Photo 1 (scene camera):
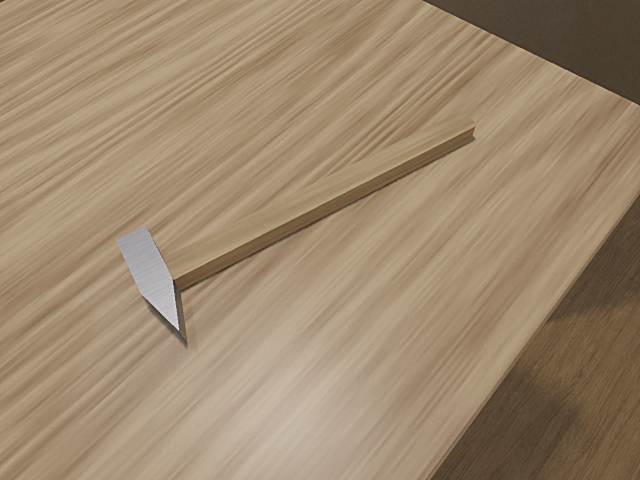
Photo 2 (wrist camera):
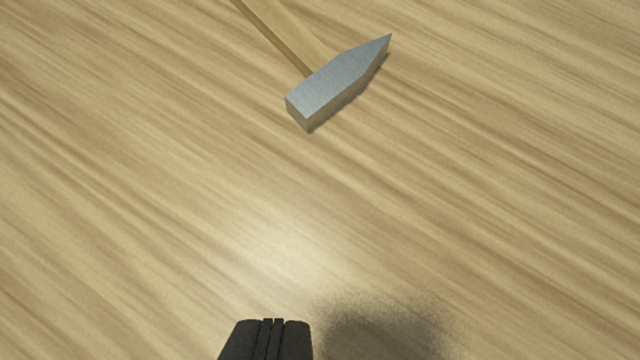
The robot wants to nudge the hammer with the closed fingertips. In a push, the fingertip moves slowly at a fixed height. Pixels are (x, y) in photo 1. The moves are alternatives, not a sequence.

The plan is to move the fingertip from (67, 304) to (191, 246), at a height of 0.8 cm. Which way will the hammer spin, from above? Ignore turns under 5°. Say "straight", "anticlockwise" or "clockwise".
clockwise

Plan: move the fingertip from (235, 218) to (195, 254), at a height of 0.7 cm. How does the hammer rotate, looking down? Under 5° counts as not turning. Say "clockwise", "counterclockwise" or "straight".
clockwise

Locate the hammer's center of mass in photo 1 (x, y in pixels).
(186, 261)

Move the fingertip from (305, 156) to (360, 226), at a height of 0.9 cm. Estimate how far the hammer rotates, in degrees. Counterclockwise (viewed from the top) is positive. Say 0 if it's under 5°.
-22

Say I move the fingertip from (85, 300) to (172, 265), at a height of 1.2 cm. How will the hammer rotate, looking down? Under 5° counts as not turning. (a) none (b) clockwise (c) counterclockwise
a

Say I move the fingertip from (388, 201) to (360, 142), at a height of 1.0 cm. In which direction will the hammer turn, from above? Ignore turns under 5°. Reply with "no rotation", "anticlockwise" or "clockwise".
anticlockwise

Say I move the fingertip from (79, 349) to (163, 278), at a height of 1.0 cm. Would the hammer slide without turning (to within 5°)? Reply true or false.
true

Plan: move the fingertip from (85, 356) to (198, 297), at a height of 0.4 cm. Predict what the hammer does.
It slides, and turns counterclockwise by about 25° (seen from above).

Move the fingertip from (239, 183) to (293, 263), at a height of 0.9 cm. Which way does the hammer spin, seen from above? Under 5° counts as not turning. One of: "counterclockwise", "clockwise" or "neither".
clockwise

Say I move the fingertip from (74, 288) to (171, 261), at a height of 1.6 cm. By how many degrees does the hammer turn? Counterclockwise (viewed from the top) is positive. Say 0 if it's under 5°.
0

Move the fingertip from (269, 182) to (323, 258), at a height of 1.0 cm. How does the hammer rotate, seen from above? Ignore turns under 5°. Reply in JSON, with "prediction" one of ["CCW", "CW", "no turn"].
{"prediction": "CW"}

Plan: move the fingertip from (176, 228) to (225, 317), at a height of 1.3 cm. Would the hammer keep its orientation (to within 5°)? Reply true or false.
false
